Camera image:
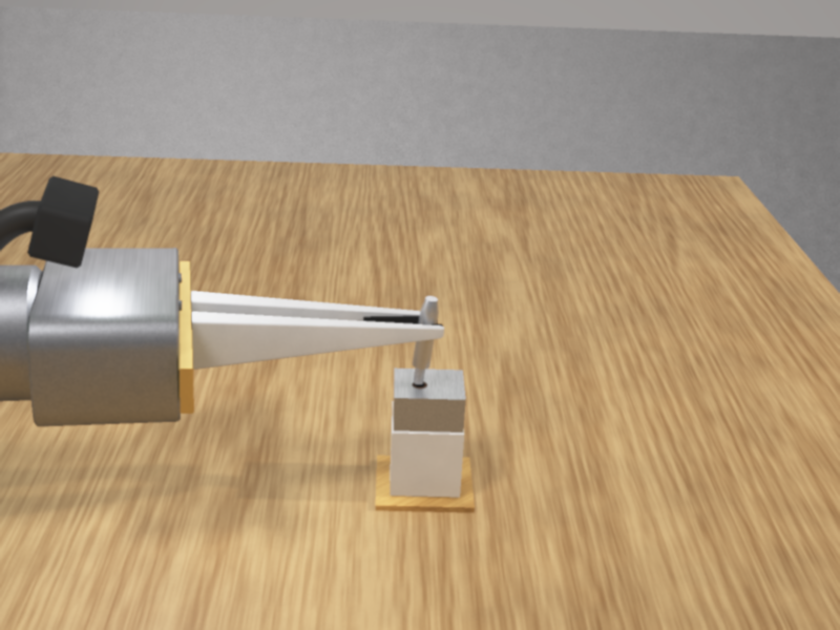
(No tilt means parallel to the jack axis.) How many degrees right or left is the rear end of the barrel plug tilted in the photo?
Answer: 6° right.
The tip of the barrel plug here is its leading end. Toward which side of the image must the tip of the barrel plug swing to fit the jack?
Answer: Right
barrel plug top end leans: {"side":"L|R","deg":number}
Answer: {"side":"R","deg":6}
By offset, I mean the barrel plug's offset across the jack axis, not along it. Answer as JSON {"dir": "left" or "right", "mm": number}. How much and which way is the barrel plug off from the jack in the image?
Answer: {"dir": "left", "mm": 1}
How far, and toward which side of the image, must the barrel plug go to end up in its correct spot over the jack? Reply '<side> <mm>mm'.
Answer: right 1mm
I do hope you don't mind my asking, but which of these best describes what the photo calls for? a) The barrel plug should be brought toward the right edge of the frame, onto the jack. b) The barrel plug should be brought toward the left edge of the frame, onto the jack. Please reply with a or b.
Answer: a
